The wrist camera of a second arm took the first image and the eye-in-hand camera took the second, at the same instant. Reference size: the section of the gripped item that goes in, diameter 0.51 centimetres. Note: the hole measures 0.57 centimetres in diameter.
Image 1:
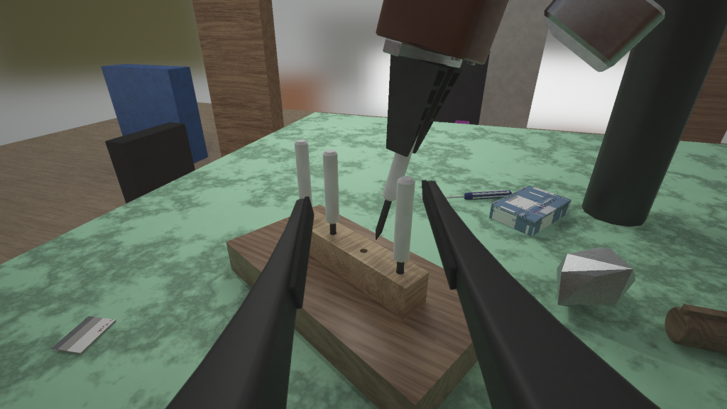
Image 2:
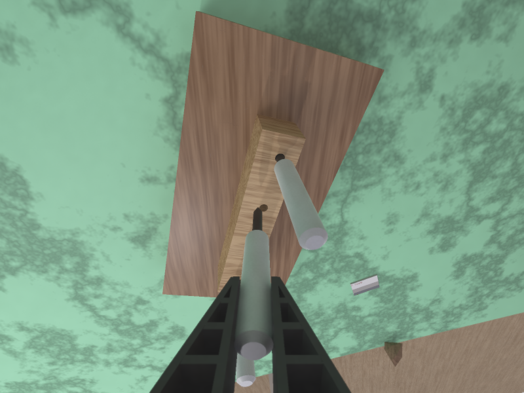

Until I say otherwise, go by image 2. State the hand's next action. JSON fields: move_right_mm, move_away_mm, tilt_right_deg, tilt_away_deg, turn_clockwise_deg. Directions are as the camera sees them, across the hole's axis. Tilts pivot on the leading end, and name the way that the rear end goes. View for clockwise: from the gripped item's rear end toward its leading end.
{"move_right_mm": 3.3, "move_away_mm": 8.5, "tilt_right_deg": 5, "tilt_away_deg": 13, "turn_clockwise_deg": 0}

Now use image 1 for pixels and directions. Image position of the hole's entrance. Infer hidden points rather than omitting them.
(363, 250)

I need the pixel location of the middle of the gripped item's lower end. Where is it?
(376, 239)

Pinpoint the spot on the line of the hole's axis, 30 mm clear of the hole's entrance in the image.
(364, 216)

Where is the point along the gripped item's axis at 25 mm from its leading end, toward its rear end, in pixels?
(385, 210)

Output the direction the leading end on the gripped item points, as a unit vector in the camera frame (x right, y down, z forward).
[-0.24, 0.87, 0.44]

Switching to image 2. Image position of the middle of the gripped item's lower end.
(258, 207)

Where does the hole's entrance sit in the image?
(263, 208)

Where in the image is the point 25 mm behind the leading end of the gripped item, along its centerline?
(257, 228)

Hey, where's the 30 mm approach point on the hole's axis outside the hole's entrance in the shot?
(270, 240)

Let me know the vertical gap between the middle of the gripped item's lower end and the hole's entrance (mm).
10

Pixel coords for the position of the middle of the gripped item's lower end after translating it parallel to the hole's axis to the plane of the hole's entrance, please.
(256, 198)

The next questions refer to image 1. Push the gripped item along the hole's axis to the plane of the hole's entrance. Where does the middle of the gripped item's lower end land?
(375, 250)

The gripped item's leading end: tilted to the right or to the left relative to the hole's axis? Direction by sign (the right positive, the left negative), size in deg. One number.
-14

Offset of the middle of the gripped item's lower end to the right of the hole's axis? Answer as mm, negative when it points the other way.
9
